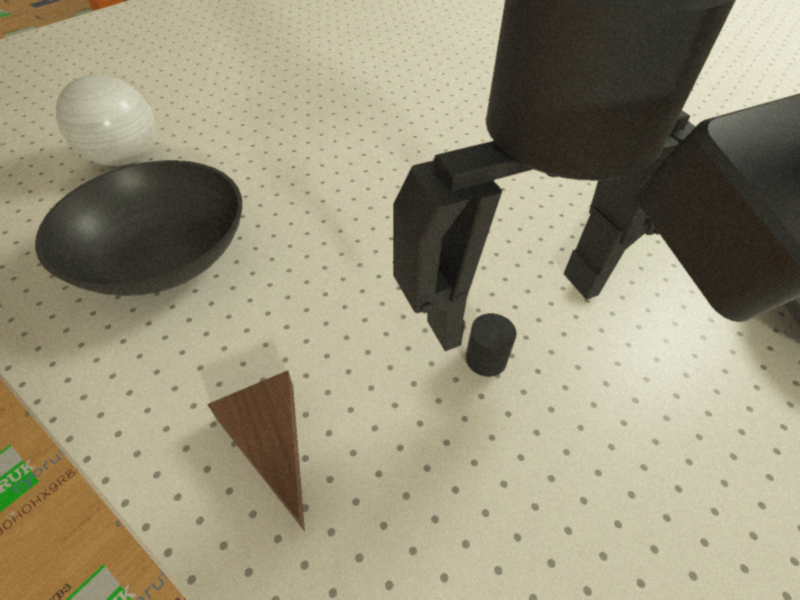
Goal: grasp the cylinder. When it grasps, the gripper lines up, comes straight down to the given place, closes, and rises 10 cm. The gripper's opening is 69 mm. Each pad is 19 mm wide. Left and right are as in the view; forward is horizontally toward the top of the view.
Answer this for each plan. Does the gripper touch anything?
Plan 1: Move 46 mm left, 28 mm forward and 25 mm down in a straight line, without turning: No
